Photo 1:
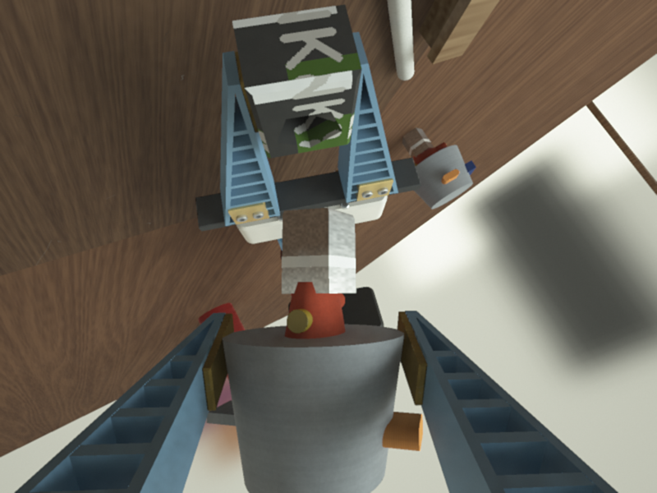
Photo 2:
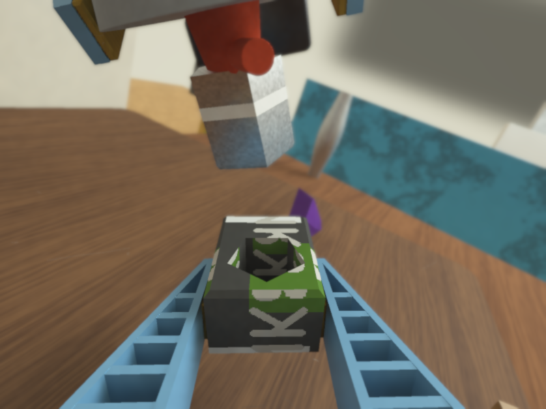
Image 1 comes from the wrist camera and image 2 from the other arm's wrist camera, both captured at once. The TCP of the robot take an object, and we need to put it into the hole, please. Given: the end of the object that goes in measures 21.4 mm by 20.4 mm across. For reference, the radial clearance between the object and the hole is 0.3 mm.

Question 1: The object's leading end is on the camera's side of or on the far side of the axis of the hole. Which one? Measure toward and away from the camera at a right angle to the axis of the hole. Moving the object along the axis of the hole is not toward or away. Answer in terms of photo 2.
far side
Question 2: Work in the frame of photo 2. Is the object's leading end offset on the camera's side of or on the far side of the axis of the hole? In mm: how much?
far side, 5 mm
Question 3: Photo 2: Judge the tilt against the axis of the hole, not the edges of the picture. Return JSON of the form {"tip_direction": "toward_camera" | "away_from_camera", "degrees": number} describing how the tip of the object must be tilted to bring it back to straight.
{"tip_direction": "toward_camera", "degrees": 4.7}
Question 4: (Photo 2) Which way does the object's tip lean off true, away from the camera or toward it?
Away
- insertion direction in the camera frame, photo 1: [-0.21, -0.96, 0.19]
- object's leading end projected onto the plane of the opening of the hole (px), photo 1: [297, 124]
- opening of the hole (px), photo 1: [309, 131]
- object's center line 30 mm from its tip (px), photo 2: [224, 27]
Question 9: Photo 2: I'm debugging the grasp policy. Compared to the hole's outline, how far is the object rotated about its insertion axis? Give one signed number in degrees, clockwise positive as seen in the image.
-19.0°
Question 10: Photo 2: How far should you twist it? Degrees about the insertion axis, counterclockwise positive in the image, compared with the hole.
-19.0
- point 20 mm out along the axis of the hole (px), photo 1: [322, 189]
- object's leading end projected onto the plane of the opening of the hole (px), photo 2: [254, 245]
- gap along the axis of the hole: 29 mm
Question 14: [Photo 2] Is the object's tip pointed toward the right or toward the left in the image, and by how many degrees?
Toward the right, 11.5°
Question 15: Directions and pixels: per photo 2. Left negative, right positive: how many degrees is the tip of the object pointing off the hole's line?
11.5°
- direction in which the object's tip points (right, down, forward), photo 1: [-0.01, -0.99, 0.13]
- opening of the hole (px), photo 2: [266, 255]
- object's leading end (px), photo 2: [253, 153]
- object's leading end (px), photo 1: [316, 215]
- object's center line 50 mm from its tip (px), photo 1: [316, 393]
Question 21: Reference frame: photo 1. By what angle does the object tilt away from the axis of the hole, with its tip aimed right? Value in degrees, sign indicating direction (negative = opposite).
11.7
